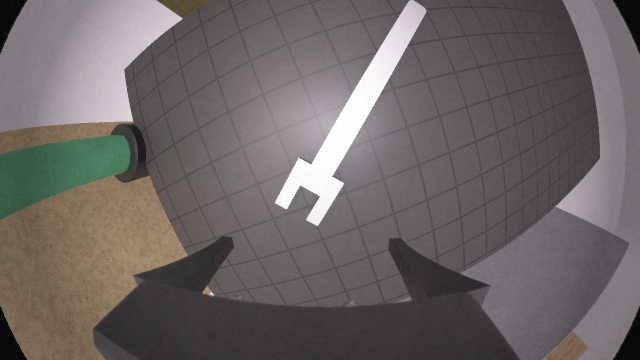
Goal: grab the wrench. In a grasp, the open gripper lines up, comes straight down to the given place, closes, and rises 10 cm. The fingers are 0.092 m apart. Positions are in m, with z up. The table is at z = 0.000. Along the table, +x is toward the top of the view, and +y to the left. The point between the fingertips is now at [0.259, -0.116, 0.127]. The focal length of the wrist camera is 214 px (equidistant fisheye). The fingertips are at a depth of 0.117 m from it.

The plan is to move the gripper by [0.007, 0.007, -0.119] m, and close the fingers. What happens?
It swings in the fingers, since they grip too far from its center of mass.

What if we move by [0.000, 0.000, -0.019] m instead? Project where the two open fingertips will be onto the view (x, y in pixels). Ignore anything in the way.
[243, 229] and [381, 230]

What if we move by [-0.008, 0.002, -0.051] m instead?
[256, 222] and [368, 222]

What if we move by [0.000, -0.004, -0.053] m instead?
[262, 212] and [375, 211]

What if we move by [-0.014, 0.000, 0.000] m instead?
[236, 261] and [385, 263]
